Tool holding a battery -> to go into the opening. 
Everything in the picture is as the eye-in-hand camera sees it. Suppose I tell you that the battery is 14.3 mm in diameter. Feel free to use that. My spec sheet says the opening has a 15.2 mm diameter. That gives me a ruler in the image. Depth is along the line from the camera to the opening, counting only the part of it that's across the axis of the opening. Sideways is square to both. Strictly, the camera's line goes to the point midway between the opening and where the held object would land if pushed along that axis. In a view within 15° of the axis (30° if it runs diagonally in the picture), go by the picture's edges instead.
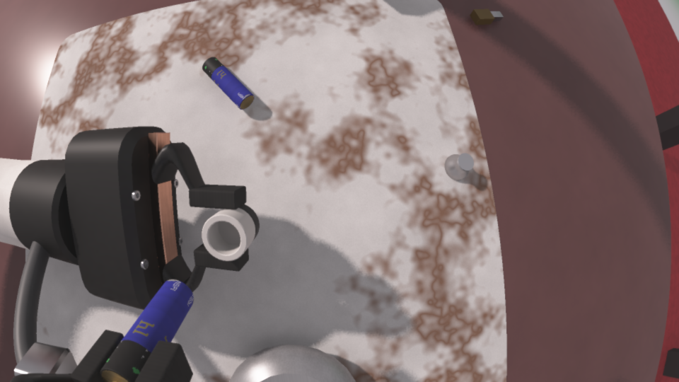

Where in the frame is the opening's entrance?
(223, 238)

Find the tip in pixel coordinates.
(178, 293)

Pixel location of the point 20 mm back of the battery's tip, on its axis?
(157, 324)

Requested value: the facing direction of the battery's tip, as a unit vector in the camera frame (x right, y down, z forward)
[-0.03, -0.29, 0.96]

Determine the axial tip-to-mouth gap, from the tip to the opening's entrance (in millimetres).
21 mm

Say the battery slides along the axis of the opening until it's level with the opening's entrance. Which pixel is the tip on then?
(198, 272)

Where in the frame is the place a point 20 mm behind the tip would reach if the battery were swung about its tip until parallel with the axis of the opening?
(155, 319)

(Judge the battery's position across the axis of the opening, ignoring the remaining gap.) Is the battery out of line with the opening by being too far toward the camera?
No

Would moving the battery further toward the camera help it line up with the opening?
Yes

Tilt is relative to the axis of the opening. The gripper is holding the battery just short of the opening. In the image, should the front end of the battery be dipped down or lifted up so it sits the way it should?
down

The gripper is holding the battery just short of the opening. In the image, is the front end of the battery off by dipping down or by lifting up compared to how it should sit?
up

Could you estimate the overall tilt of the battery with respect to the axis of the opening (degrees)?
7°

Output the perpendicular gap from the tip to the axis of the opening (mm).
23 mm
